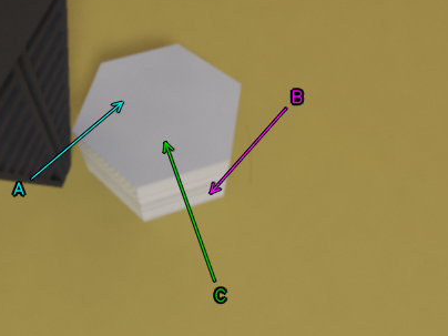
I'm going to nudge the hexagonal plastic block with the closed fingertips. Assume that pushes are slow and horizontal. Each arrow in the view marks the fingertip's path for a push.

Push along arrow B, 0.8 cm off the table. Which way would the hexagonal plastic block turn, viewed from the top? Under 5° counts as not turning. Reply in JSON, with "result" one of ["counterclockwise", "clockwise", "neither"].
{"result": "clockwise"}
